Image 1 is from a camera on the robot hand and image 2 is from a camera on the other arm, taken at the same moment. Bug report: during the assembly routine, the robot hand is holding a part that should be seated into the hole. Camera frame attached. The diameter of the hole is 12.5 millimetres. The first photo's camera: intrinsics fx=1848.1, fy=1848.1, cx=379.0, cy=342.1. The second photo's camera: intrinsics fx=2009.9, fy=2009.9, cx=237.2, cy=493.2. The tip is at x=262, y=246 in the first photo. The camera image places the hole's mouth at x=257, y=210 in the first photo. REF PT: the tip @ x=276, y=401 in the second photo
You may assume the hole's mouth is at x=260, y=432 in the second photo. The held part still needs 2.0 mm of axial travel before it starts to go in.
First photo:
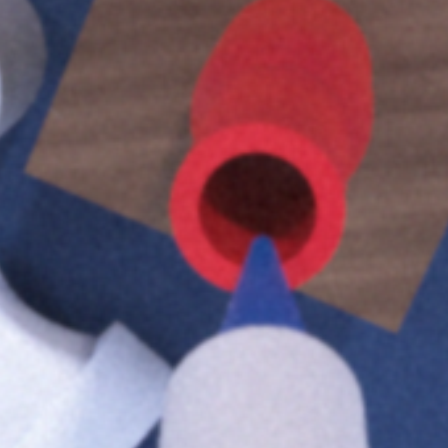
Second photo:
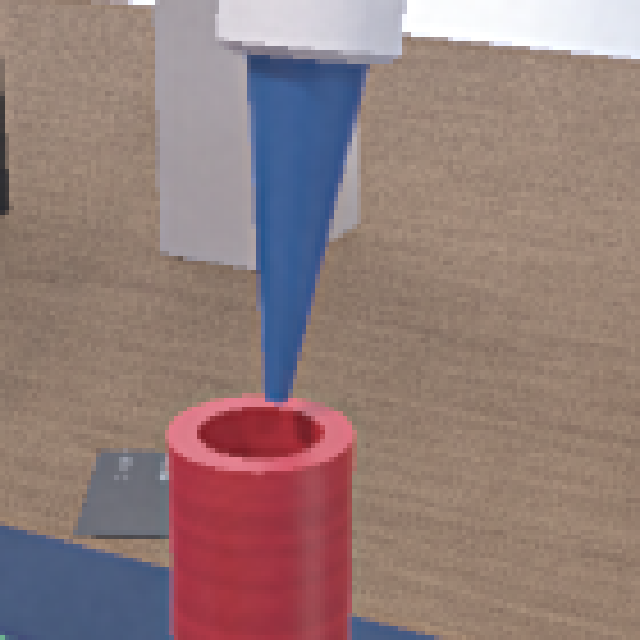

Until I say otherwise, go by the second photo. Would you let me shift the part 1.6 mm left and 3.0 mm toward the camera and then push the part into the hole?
Not yet. Swing the part's rear end 5° left and 12° toward the camera, pivoting on its tip. Then make that move, and guide it straight in.
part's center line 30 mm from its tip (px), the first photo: x=263, y=390
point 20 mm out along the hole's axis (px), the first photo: x=246, y=254
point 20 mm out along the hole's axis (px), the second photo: x=259, y=236
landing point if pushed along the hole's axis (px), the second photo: x=276, y=419
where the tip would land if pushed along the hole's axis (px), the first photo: x=263, y=242
